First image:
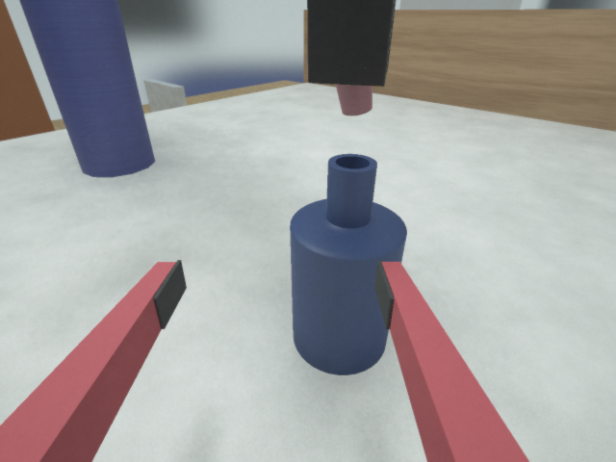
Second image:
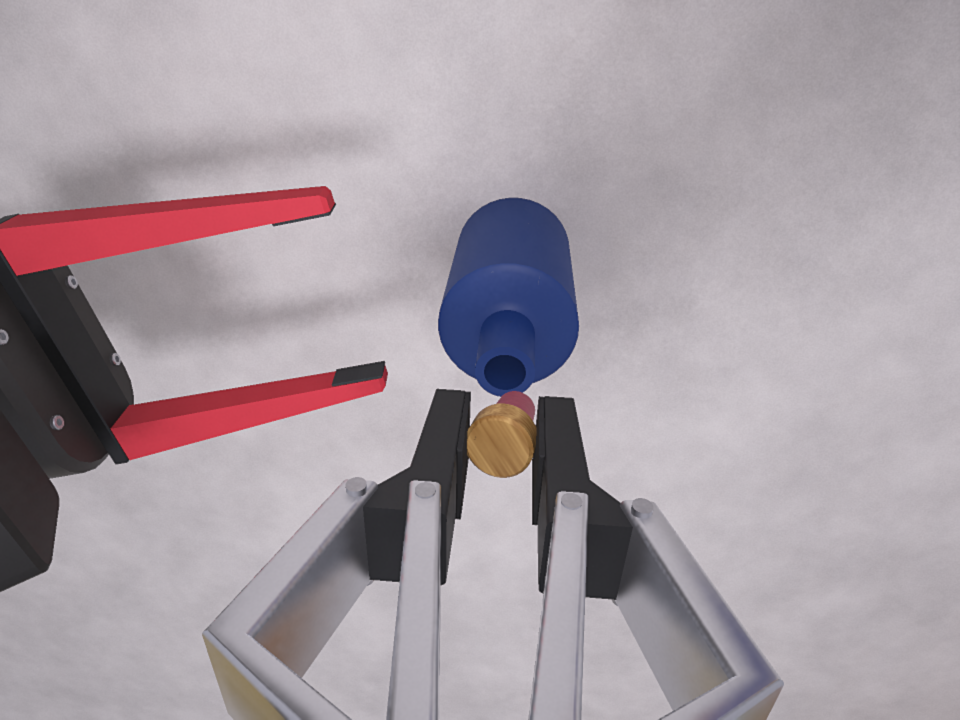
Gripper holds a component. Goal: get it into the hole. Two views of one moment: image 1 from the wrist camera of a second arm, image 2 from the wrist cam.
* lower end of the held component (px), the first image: x=357, y=109
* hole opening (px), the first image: x=352, y=162
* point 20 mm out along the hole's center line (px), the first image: x=356, y=111
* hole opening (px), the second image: x=504, y=372
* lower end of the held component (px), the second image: x=516, y=408
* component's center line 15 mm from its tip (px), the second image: x=505, y=431
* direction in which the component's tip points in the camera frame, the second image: [0.24, -0.35, 0.90]
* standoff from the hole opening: 20 mm
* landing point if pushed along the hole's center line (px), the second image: x=517, y=372
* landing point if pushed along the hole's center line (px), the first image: x=353, y=158

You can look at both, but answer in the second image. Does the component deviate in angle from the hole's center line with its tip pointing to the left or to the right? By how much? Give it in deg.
10° right

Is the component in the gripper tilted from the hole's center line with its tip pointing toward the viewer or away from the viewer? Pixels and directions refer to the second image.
away

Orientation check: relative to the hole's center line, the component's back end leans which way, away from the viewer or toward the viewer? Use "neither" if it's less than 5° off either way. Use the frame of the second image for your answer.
toward

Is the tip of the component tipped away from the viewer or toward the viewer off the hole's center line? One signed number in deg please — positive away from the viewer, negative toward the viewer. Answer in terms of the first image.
10

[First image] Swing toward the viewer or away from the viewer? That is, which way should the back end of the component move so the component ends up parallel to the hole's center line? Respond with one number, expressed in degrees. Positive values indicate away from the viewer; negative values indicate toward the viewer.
10
